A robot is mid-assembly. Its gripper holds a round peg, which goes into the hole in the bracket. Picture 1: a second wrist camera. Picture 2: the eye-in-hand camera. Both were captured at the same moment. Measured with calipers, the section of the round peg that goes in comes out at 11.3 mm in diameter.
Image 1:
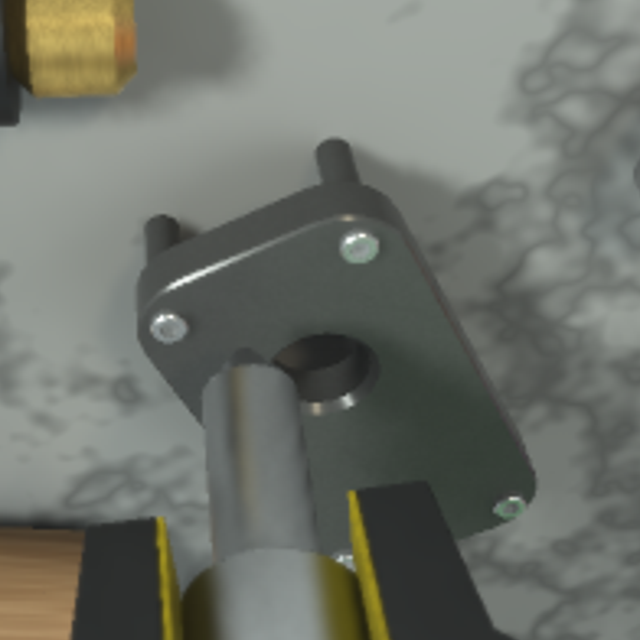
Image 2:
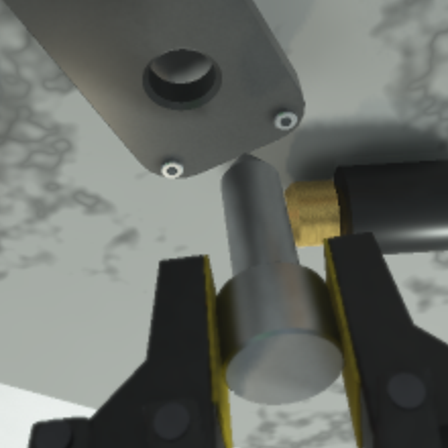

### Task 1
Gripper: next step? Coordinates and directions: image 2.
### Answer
Move the round peg 10.8 mm left and 14.1 mm toward the camera. Then push it straight in.
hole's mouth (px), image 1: (322, 375)
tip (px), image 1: (244, 354)
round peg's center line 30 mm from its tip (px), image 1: (268, 572)
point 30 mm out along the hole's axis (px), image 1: (363, 567)
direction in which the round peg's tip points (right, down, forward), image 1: [-0.03, -0.61, 0.79]
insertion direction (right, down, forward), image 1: [-0.05, -0.58, 0.81]
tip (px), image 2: (245, 158)
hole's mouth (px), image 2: (182, 80)
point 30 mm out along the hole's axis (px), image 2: (188, 196)
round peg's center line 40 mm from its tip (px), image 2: (278, 338)
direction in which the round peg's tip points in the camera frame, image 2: [-0.09, -0.53, 0.84]
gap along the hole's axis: 8.6 mm
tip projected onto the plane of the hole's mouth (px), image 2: (241, 128)
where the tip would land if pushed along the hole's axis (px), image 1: (237, 306)
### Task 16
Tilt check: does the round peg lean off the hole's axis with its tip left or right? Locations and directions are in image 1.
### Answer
right
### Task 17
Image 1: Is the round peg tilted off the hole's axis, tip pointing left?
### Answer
no
